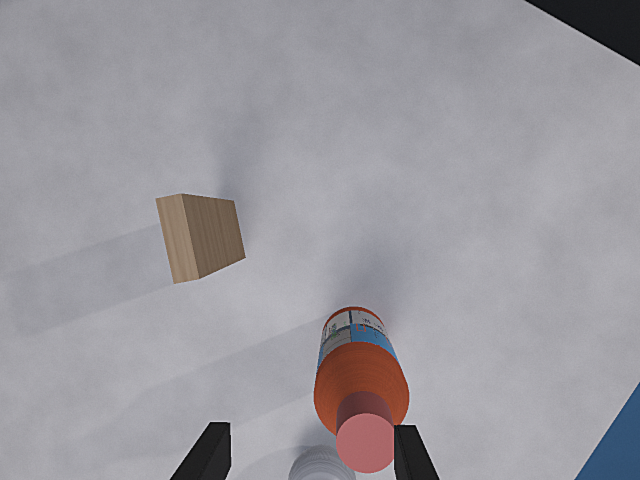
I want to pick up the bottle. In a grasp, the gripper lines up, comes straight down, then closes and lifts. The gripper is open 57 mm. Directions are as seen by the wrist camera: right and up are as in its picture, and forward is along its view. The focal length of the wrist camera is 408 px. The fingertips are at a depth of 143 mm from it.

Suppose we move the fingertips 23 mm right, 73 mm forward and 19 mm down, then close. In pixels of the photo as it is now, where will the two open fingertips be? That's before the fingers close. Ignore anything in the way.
[304, 410] and [412, 411]

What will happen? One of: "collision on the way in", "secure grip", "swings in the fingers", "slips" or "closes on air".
secure grip
